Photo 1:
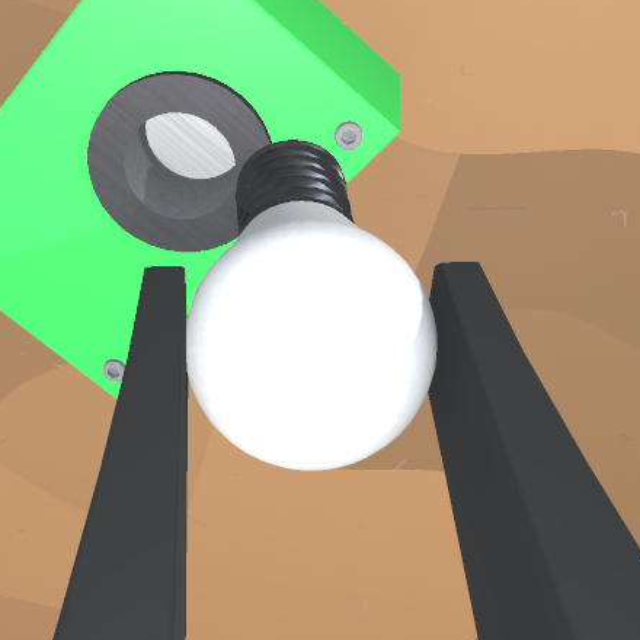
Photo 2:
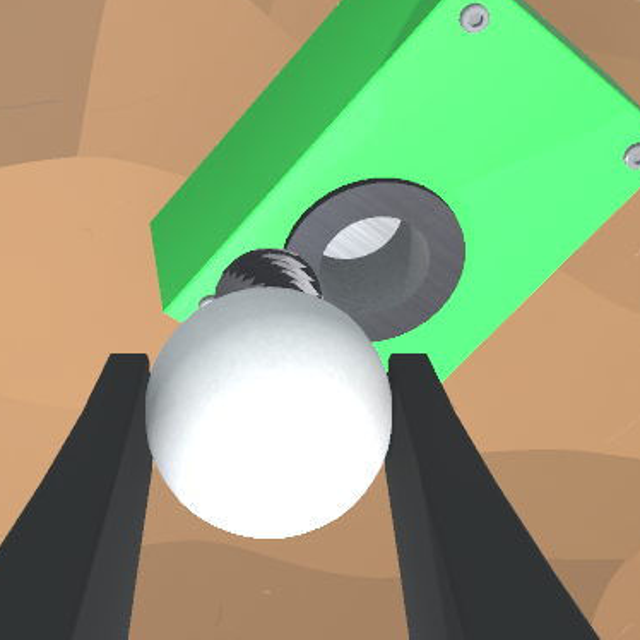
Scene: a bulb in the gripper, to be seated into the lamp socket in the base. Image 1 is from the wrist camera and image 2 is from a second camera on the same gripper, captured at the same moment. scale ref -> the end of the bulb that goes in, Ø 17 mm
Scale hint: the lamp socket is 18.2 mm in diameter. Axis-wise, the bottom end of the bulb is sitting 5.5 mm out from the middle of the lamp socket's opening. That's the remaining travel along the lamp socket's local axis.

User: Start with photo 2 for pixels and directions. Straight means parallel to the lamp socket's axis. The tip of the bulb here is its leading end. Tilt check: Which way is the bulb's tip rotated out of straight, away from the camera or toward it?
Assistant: The tip is rotated 12° away from the camera.

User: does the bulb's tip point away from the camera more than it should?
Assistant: yes

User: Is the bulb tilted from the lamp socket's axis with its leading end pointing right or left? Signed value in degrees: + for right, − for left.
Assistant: +5
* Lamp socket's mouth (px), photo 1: (179, 167)
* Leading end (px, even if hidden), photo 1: (290, 184)
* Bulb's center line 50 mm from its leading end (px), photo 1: (318, 422)
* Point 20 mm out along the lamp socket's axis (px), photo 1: (154, 220)
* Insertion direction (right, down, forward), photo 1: [0.17, -0.50, 0.85]
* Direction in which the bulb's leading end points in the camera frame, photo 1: [0.00, -0.65, 0.76]
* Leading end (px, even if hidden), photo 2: (268, 295)
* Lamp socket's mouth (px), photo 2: (374, 265)
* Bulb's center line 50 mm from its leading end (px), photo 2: (268, 467)
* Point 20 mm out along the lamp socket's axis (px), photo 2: (406, 337)
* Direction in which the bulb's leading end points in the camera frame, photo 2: [0.00, -0.35, 0.94]
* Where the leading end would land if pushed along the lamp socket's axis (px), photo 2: (263, 276)
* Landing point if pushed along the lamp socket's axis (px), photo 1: (293, 171)
